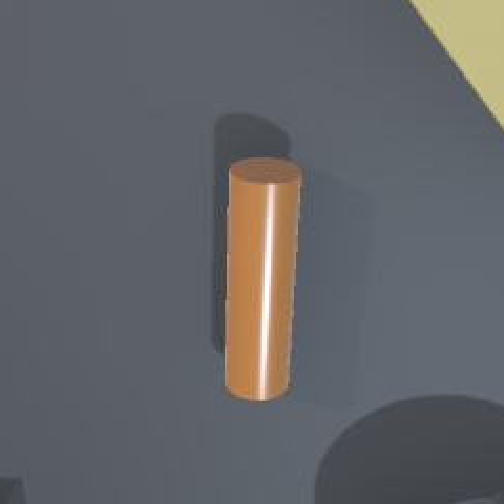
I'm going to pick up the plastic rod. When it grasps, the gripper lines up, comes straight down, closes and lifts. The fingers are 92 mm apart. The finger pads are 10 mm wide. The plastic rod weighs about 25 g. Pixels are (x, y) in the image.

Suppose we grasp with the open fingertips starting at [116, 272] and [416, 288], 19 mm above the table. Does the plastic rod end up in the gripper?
No
